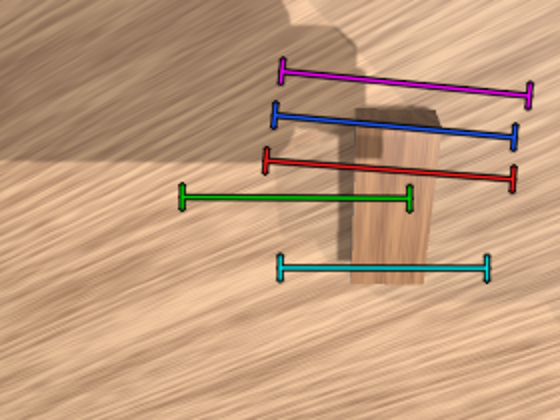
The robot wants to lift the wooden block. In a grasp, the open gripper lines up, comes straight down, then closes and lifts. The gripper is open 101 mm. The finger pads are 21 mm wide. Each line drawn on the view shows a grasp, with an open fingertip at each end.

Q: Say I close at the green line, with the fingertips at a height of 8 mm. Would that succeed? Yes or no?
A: No
